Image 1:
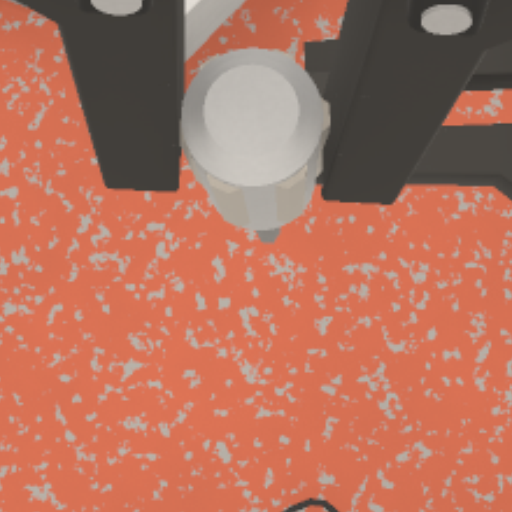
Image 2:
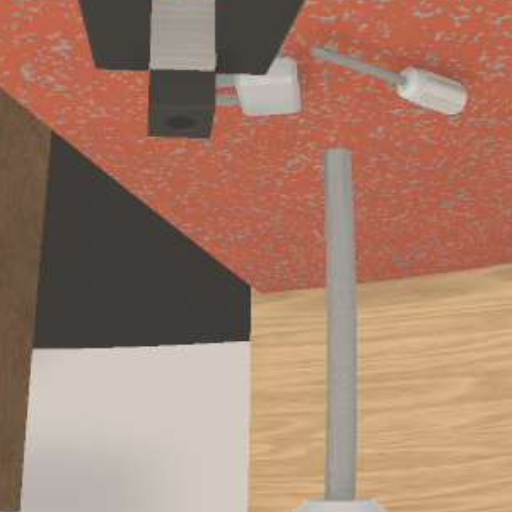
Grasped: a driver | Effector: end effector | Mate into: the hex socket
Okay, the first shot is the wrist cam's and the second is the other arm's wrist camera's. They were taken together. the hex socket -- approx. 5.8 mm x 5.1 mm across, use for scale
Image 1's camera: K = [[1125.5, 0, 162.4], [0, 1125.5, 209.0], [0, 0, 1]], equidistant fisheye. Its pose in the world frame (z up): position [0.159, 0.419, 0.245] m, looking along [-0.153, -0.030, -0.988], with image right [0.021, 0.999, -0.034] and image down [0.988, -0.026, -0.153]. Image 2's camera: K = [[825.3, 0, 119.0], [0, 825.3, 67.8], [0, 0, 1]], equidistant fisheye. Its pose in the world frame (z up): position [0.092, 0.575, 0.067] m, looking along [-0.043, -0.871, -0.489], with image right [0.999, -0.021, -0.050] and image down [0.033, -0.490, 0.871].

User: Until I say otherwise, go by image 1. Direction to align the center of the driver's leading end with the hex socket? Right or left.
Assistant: right
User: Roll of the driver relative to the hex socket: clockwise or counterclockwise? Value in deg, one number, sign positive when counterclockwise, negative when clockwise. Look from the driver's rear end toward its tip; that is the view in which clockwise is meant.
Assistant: -4.7
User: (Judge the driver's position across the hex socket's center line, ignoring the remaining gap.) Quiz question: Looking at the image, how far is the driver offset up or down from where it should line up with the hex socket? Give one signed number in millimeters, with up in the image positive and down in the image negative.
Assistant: -30.3 mm
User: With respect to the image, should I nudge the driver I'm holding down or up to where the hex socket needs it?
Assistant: up
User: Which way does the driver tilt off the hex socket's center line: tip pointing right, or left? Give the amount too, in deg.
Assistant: right, 4.7°
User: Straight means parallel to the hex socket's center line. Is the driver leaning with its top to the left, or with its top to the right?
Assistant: Top to the left
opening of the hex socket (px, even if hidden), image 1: (304, 96)
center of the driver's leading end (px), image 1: (268, 232)
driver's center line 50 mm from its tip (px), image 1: (262, 193)
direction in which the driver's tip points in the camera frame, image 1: [0.11, 0.15, 0.98]
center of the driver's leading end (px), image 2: (336, 151)
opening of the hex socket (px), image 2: (180, 123)
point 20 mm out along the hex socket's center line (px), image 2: (178, 231)
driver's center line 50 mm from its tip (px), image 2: (341, 420)
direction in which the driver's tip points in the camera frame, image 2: [0.05, -0.91, 0.42]
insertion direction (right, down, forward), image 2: [0.05, -0.87, 0.49]
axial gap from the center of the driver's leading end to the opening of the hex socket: 0.3 mm
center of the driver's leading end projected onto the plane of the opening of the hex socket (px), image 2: (336, 149)
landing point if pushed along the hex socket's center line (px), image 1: (267, 232)
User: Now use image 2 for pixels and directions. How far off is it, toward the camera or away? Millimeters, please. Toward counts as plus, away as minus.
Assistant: -13.6 mm
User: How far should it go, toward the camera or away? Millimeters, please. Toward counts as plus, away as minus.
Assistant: +13.6 mm
